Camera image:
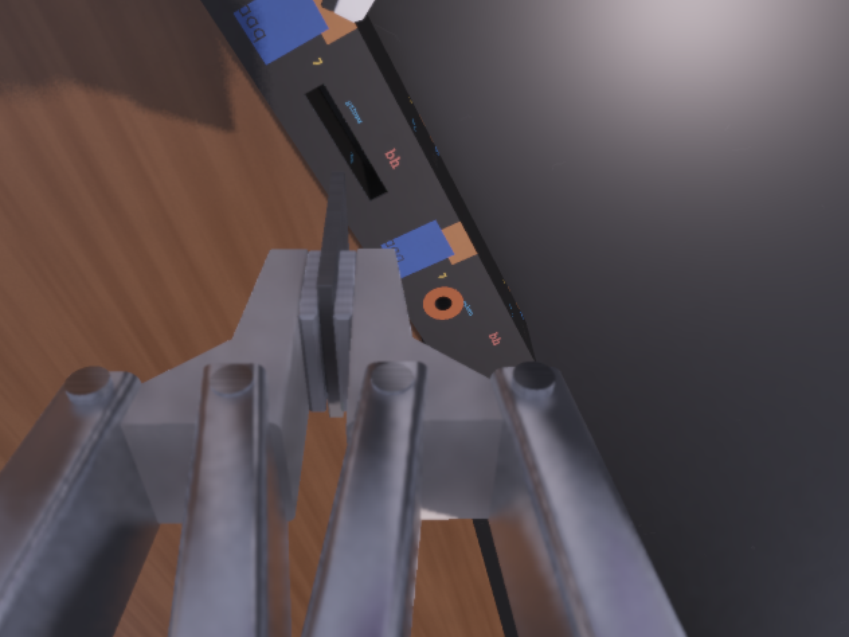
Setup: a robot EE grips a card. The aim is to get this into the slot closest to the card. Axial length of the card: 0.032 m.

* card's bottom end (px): (342, 235)
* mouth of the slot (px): (348, 146)
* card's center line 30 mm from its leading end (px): (331, 348)
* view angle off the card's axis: 31 deg
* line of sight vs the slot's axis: 24 deg
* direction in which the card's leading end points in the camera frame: [-0.02, -0.65, 0.76]
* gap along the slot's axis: 32.6 mm
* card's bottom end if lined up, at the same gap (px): (339, 226)
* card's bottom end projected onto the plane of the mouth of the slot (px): (350, 153)
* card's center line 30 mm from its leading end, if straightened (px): (331, 348)
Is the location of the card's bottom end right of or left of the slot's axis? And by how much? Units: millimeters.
right, 0.6 mm
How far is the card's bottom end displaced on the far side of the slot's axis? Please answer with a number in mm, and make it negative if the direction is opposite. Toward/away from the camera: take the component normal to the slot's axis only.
1.7
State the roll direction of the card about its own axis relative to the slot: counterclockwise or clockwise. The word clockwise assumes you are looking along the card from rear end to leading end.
clockwise
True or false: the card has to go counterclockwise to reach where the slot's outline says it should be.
True.
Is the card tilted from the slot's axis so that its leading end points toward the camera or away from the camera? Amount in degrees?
0 deg
